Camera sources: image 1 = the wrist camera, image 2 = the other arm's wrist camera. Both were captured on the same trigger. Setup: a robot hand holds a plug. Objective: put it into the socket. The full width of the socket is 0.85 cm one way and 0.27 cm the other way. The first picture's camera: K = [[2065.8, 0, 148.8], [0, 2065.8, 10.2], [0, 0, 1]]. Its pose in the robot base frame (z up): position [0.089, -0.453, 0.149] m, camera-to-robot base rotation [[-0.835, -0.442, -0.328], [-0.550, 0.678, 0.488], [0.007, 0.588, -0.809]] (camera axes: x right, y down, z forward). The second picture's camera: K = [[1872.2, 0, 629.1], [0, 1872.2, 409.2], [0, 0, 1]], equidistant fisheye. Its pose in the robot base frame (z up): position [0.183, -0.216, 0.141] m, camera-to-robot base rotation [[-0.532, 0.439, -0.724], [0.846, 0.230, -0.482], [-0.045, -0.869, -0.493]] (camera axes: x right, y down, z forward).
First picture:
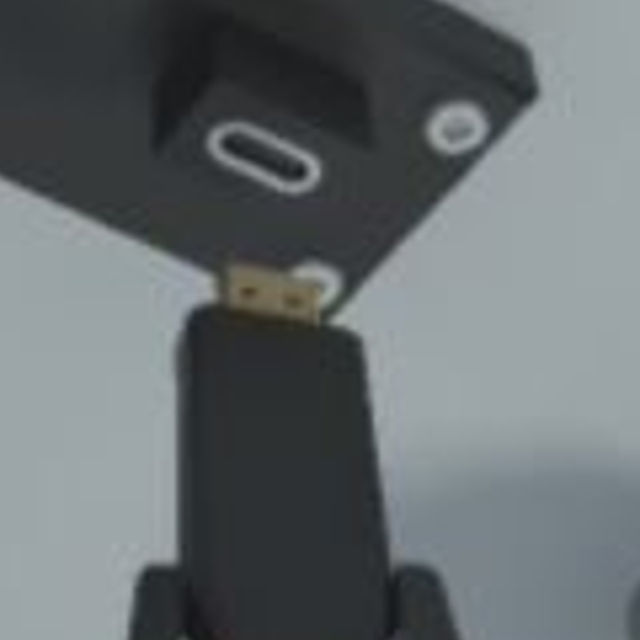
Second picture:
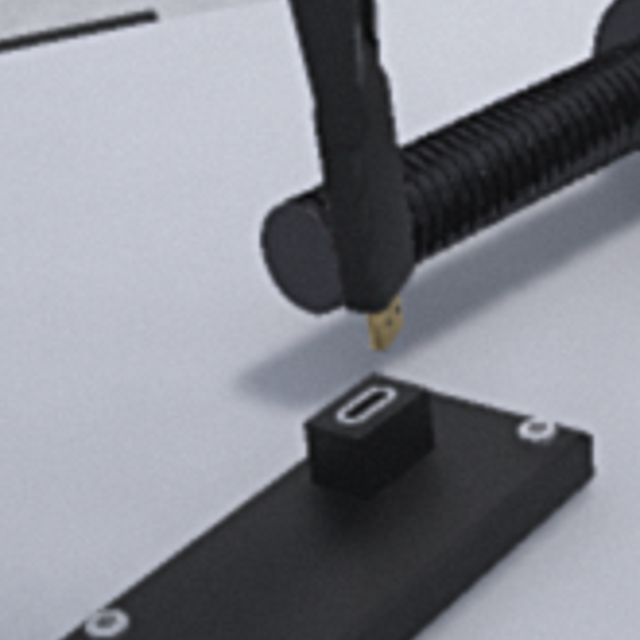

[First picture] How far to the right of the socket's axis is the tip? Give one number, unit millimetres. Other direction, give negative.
-0.8
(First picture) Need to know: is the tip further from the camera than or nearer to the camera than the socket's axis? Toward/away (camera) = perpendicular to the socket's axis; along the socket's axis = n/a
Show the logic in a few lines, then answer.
The first picture: tip at x=264, y=280, socket at x=265, y=157
The second picture: tip at x=387, y=337, socket at x=366, y=404
Let g be the gap along the axis, d the offset away from the first picture's camera, and s the offset to the right in the first picture
s ≈ -0.8 mm
In the first picture it looks 9.7 mm out along the axis: 0.65 g + 0.76 d = 9.7
In the second picture it looks 8.5 mm out along the axis: 0.88 g - 0.04 d + 0.48 s = 8.5
Solving: g = 10.3 mm, d = 4.0 mm
So: Further
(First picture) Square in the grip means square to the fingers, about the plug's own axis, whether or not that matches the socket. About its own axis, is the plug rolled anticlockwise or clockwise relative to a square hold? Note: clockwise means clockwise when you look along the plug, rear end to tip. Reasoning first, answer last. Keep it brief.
Across its tip, its midline runs from x=215, y=270 to x=314, y=289
Square in the fingers, that would run from x=213, y=280 to x=316, y=280
So it's rolled about 14° clockwise
So: Clockwise
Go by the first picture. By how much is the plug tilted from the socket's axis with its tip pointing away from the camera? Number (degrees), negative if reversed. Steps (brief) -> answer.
Tip at x=264, y=280
30 mm back along its center line: x=285, y=577
If it were straight, that would be at x=287, y=587
The difference has a component of 9.6 px nearer to the camera
At about 9.54 px/mm, that's 9.6 / 9.54 = 1.0 mm
Its rear end leans asin(1.0 / 30) = 2° that way, so its tip points further from the camera
So: +2
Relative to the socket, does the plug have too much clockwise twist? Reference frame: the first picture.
No.
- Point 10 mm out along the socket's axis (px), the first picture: x=271, y=239
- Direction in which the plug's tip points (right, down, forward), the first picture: [0.00, -0.56, 0.83]
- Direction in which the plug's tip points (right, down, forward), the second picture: [0.08, 0.86, 0.50]
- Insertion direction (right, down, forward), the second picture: [0.05, 0.87, 0.49]
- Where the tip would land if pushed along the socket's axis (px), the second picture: x=395, y=404
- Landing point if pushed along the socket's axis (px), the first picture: x=258, y=194
